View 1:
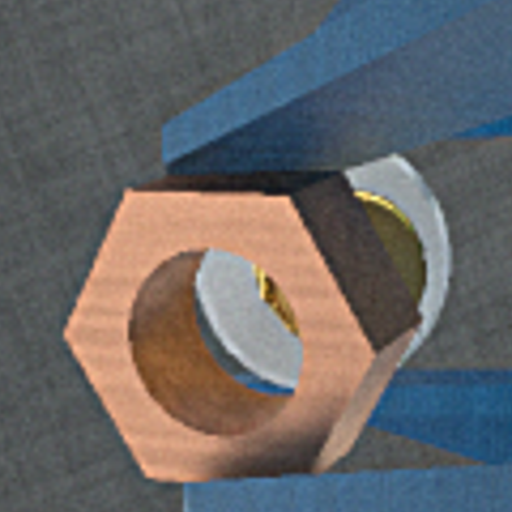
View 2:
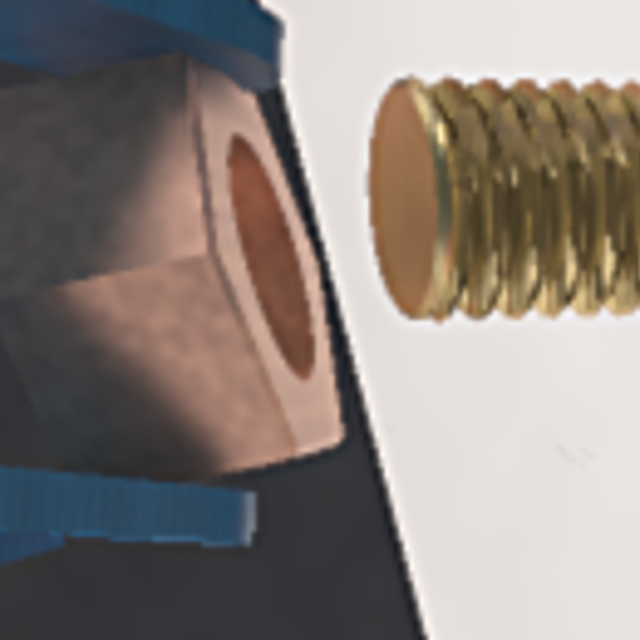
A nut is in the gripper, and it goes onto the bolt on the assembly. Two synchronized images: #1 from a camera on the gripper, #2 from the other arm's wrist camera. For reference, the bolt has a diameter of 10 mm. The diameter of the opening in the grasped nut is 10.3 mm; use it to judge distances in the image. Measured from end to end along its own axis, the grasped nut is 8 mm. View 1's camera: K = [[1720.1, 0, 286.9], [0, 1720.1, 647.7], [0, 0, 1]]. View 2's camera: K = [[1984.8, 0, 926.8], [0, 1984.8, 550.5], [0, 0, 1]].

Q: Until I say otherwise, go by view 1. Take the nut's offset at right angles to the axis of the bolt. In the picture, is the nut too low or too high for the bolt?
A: It's too low in the picture.
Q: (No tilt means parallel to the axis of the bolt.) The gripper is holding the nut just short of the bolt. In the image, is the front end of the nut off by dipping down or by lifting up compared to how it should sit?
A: up
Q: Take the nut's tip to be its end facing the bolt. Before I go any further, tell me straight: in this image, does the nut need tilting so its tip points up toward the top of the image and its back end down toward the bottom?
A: No
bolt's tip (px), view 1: (348, 273)
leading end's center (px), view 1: (274, 309)
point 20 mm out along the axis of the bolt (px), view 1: (389, 289)
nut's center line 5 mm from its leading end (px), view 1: (239, 329)
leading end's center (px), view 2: (273, 258)
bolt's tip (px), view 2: (401, 201)
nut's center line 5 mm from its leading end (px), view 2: (152, 285)
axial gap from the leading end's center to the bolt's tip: 0.41 cm
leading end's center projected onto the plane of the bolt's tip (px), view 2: (371, 257)
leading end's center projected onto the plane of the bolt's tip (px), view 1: (270, 305)
